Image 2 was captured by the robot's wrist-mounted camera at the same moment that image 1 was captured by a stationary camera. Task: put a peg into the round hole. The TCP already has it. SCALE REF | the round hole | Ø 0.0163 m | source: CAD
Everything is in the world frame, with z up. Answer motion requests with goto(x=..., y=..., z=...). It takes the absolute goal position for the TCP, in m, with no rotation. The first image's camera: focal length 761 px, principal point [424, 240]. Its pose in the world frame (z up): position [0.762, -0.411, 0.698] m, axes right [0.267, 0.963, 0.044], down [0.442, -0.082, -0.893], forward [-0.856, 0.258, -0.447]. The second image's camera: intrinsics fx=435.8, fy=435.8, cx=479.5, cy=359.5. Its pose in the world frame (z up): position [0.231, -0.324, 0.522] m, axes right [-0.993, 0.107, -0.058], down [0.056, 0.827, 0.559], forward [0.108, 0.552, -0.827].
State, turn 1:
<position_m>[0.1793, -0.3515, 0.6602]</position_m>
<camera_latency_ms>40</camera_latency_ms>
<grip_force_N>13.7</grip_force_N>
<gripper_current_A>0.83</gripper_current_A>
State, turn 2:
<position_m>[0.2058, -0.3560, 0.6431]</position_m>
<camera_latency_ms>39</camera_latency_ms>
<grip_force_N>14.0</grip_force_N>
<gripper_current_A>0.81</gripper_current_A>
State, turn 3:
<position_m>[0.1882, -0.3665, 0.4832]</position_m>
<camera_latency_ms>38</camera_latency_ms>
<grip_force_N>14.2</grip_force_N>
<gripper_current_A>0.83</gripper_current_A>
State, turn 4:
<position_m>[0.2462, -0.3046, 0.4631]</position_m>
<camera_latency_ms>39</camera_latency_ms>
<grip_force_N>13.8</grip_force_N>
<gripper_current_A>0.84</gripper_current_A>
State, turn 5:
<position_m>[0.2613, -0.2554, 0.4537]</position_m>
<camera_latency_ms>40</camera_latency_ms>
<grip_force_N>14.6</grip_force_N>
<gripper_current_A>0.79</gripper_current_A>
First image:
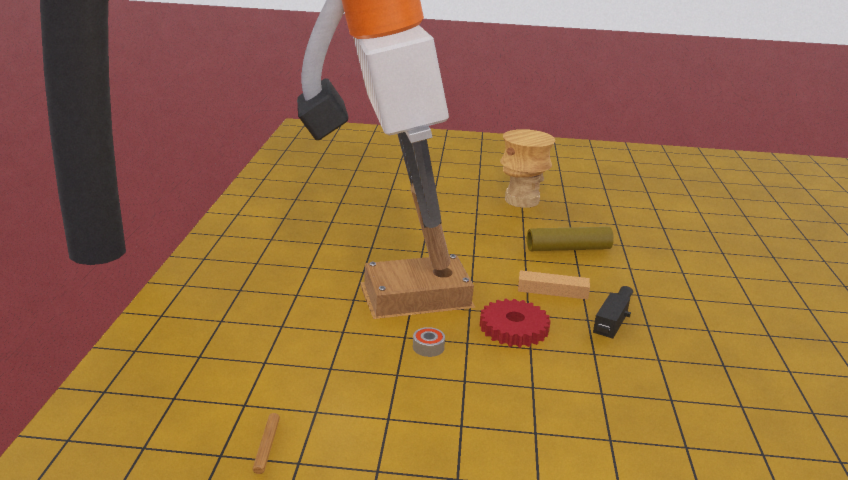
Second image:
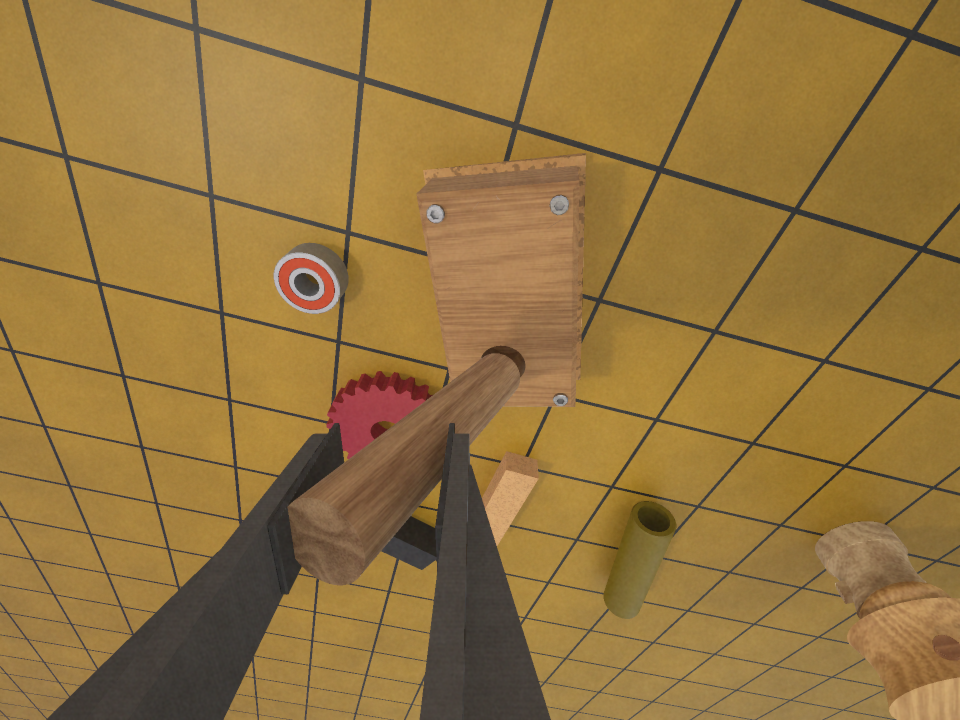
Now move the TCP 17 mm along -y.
goto(x=0.2613, y=-0.2724, z=0.4537)
